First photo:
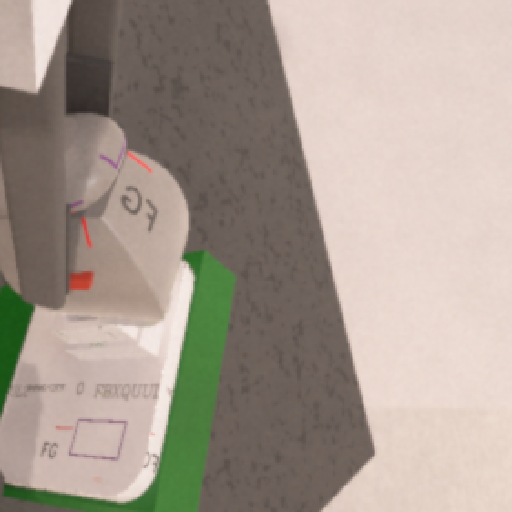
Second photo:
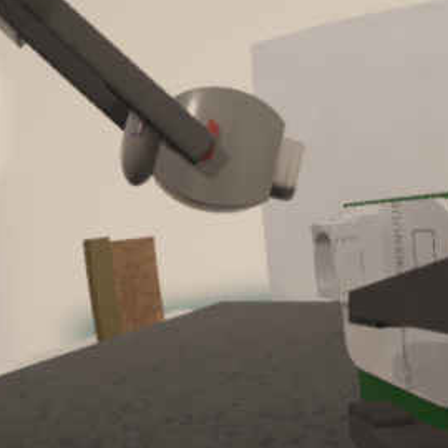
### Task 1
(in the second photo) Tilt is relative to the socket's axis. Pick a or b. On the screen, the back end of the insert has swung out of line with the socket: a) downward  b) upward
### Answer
b
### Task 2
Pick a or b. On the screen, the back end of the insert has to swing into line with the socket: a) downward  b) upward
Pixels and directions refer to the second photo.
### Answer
a
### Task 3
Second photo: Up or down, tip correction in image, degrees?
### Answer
Up 17.6°
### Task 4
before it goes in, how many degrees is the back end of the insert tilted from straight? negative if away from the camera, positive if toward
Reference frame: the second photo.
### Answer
-8.3°
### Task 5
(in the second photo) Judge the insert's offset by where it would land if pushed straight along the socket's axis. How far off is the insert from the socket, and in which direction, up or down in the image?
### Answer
33.7 mm up
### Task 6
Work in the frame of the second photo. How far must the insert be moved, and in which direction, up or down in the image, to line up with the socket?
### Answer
33.7 mm down
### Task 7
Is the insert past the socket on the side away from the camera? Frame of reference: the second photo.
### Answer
No
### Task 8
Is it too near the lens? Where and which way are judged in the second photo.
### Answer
Yes
